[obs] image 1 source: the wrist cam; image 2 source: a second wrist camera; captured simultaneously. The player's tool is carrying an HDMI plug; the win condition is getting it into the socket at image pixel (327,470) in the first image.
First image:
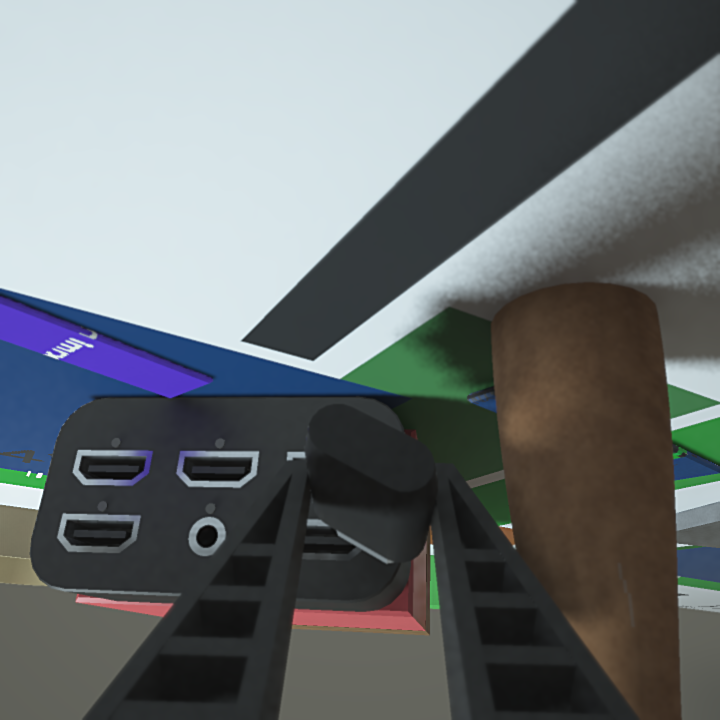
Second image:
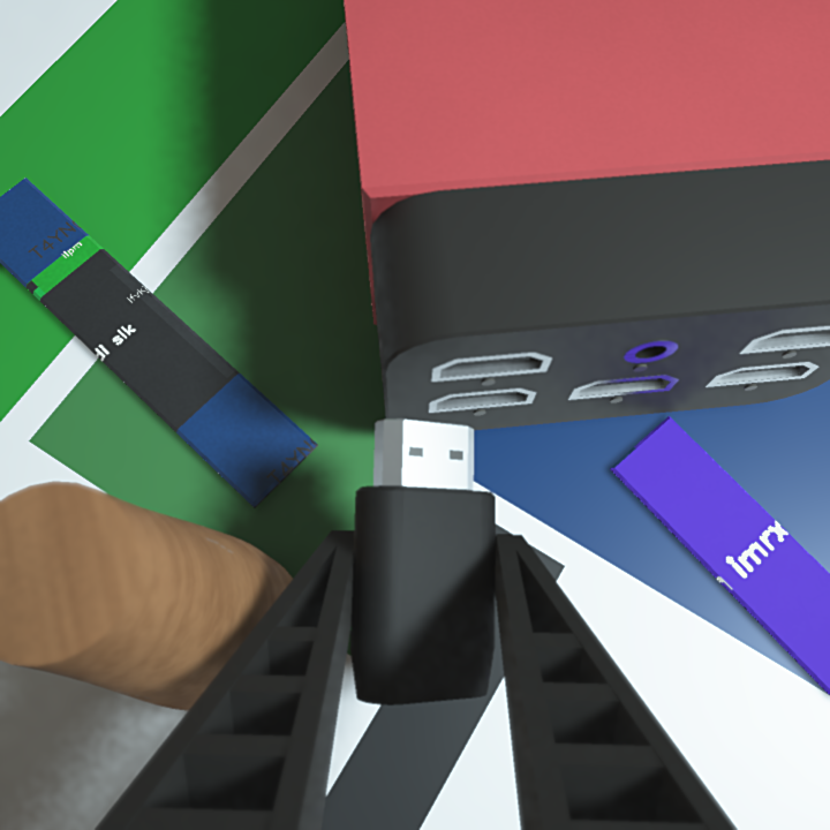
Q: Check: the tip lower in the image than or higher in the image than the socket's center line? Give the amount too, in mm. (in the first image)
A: Lower, 15 mm

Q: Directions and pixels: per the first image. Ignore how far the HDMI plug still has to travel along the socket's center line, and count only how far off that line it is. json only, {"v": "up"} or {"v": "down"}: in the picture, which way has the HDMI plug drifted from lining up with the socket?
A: {"v": "down"}

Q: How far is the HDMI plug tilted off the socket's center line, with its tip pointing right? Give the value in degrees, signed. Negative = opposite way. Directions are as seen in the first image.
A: -7

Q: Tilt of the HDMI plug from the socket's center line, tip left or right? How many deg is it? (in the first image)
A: Left, 7°

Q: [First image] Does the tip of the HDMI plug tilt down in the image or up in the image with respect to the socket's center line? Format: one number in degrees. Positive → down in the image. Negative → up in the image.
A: 10

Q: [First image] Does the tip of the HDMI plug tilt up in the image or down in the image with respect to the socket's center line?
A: Down

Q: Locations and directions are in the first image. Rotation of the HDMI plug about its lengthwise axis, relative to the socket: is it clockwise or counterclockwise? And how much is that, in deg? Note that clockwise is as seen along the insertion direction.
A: Clockwise, 27°

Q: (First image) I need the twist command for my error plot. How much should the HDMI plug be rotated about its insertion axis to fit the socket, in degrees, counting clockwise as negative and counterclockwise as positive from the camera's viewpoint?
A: 27°

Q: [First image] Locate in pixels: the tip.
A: (368, 539)

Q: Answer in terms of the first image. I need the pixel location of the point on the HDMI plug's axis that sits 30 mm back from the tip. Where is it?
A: (370, 463)

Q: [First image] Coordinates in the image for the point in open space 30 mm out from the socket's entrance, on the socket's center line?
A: (293, 419)

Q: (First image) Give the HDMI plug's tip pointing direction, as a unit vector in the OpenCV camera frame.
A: [0.00, 0.57, 0.82]

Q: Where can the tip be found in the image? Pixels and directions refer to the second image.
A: (428, 423)

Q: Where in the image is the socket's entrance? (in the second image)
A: (482, 399)

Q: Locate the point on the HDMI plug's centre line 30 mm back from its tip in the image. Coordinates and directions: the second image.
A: (424, 651)

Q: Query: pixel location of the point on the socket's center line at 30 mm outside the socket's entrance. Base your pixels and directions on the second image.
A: (509, 591)

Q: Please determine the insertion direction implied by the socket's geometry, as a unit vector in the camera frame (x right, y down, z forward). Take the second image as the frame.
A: [-0.10, -0.94, 0.33]

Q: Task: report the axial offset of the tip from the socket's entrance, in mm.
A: 8 mm

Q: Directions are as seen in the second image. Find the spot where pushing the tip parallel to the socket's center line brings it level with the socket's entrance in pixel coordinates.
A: (422, 369)

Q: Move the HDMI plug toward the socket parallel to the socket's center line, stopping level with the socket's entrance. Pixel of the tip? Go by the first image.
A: (373, 546)

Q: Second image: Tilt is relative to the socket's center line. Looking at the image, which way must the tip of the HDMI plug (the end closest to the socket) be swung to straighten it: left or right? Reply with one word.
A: left

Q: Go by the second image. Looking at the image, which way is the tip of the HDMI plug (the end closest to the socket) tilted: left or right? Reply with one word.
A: right
